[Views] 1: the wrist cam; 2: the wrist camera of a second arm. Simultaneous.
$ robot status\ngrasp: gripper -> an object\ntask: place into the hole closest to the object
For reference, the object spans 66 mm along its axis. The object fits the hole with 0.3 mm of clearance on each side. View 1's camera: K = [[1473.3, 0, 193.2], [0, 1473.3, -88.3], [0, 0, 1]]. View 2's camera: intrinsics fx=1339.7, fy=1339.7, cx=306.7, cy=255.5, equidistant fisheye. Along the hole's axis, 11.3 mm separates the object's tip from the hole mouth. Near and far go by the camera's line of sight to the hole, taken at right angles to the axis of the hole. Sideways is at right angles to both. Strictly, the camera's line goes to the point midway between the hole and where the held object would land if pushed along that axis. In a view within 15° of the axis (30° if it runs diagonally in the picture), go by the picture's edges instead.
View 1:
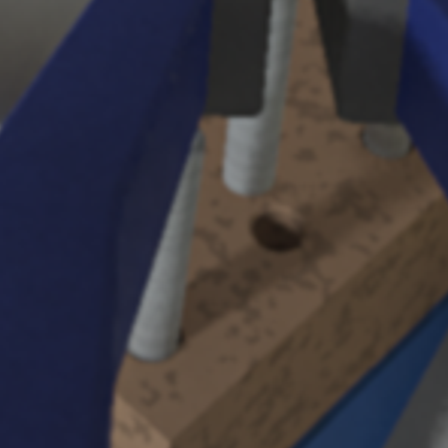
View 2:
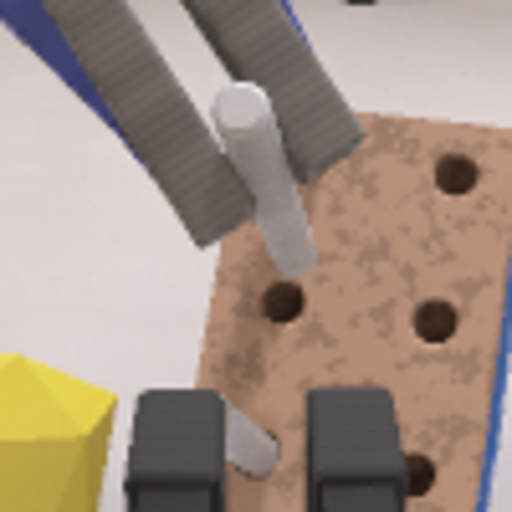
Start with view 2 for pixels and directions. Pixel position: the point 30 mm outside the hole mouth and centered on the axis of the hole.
x=252, y=254
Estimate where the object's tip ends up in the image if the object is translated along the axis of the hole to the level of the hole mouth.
x=305, y=276
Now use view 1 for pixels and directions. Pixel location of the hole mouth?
x=278, y=228
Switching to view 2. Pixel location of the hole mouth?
x=282, y=302
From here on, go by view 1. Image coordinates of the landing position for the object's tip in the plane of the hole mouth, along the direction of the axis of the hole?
x=239, y=234
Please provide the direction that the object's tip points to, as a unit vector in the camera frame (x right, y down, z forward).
[-0.06, 0.80, 0.59]
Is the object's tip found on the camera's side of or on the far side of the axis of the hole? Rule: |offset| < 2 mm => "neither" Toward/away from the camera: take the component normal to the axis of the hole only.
camera's side
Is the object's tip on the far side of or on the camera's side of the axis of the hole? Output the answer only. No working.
camera's side
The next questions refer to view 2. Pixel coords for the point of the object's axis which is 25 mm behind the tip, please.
x=279, y=213
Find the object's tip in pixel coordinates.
x=296, y=258
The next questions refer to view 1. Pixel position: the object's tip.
x=248, y=180
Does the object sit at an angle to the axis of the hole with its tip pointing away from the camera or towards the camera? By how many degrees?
1 degree towards
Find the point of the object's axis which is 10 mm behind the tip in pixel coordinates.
x=254, y=128
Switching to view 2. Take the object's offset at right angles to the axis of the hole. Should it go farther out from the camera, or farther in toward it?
Farther in toward the camera, 2 mm.
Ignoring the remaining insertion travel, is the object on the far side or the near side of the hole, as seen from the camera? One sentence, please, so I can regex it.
It is on the far side.
